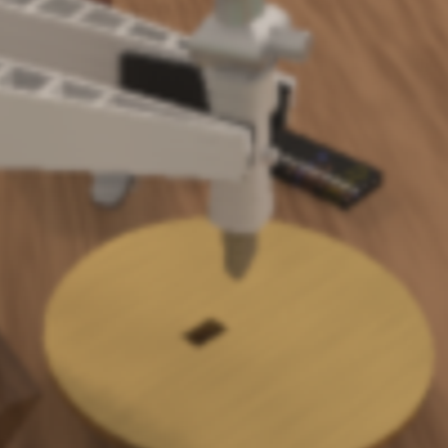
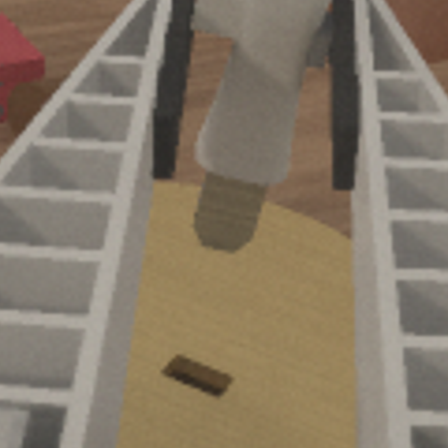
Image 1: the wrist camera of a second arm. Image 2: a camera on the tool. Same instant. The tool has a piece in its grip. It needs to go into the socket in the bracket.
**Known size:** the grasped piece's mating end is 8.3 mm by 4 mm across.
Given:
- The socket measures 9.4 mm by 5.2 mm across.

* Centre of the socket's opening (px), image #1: (205, 332)
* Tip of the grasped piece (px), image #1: (240, 272)
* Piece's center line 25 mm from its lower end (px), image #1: (240, 172)
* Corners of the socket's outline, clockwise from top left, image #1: (180, 336), (211, 317), (229, 328), (198, 348)
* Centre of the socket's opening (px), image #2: (197, 375)
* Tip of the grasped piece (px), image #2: (218, 245)
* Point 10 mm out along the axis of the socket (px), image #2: (205, 322)
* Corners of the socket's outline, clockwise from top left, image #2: (176, 353), (235, 377), (219, 398), (159, 373)
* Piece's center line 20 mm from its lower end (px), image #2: (249, 128)
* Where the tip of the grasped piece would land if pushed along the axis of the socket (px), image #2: (204, 345)
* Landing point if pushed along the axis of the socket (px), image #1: (234, 342)
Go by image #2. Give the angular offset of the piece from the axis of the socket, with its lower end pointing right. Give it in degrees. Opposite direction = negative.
-6
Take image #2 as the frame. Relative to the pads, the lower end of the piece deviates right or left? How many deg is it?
10° left
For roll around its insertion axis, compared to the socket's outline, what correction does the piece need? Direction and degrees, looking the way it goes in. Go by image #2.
Clockwise 21°
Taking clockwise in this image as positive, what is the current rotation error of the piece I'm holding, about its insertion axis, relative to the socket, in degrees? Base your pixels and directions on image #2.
-21°
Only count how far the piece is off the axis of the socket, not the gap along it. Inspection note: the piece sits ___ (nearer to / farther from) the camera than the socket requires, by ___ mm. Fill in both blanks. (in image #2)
Farther from, 7 mm
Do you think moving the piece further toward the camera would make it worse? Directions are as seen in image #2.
No
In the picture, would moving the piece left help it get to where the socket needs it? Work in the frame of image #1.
Yes
